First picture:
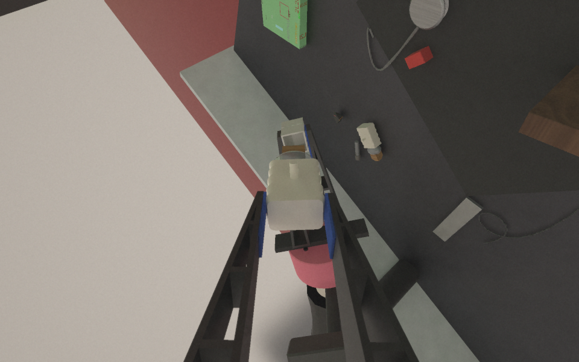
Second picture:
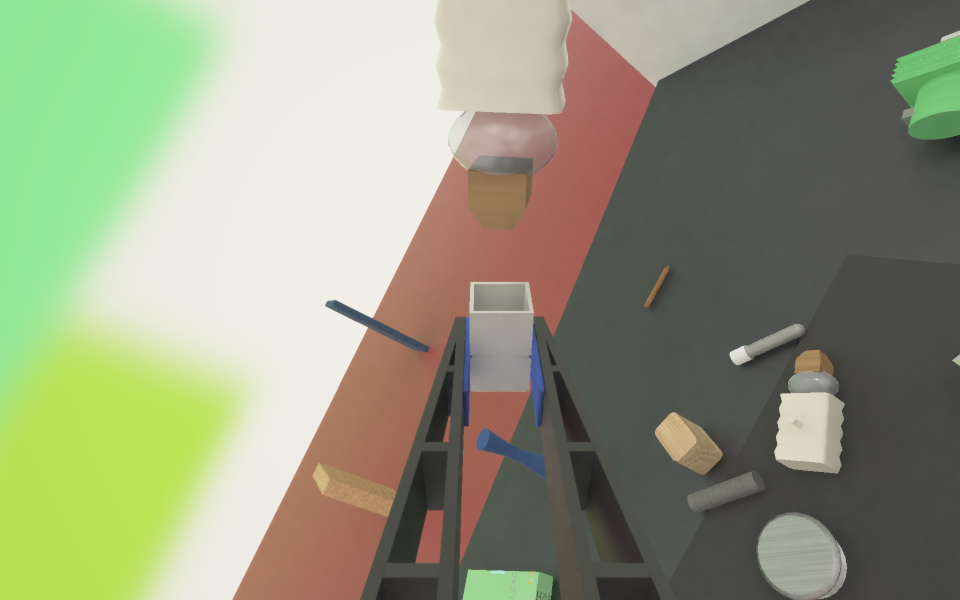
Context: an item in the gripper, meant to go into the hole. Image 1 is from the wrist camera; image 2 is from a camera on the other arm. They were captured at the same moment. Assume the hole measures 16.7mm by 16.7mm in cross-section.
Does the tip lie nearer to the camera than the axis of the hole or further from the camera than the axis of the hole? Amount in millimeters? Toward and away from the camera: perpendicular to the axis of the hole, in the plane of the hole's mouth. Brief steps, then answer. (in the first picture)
The first picture: tip at [293, 151], hole at [295, 143]
The second picture: tip at [500, 223], hole at [500, 296]
Let g be the gap along the axis, d the offset away from the first picture's camera, and s the offset to the right in the first picture
s ≈ -1.2 mm
In the first picture it looks 5.5 mm out along the axis: 0.42 g + 0.91 d + 0.01 s = 5.5
In the second picture it looks 22.0 mm out along the axis: 0.86 g - 0.5 d - 0.08 s = 22.0
Solving: g = 22.9 mm, d = -4.5 mm
So: nearer, 4.5 mm

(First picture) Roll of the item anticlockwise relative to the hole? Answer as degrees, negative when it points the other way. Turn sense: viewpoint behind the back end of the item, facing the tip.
-11

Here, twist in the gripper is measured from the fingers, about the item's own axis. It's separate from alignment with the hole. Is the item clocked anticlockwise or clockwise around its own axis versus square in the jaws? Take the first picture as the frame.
anticlockwise

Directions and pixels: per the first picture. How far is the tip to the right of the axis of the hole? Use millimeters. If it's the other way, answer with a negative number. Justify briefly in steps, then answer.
Tip at [293, 151], hole at [295, 143]
Gap along the axis ≈ 22.8 mm
Pushed straight in, it lands at [293, 138]
Its miss has a component of 1.5 px to the left
Scale that way ≈ 1.22 px/mm
Offset = 1.5 / 1.22 = 1.2 mm
So: -1.2
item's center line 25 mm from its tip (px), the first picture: [294, 167]
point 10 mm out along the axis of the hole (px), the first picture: [295, 149]
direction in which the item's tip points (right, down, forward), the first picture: [0.00, -0.52, 0.85]
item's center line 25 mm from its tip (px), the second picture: [502, 137]
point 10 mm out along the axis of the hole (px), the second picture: [501, 268]
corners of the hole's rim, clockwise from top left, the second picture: [474, 283], [525, 283], [529, 310], [473, 310]
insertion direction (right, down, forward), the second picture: [0.00, 0.86, 0.51]
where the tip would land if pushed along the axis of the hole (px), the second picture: [499, 289]
